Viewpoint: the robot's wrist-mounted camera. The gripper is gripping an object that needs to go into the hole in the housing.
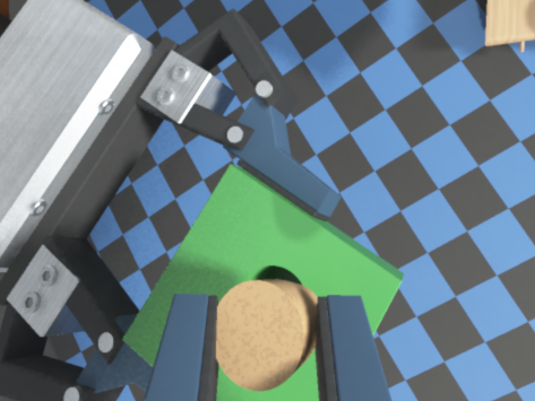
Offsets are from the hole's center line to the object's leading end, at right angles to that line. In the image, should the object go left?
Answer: Yes
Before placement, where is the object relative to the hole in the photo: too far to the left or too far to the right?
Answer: It's too far to the right.
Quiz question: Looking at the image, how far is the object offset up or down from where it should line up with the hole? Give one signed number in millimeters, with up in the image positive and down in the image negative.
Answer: -1.0 mm
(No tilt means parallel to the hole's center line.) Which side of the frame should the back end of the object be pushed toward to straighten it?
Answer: Right
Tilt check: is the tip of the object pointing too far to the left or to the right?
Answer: right
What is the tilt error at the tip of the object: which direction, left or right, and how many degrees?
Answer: Right, 5°
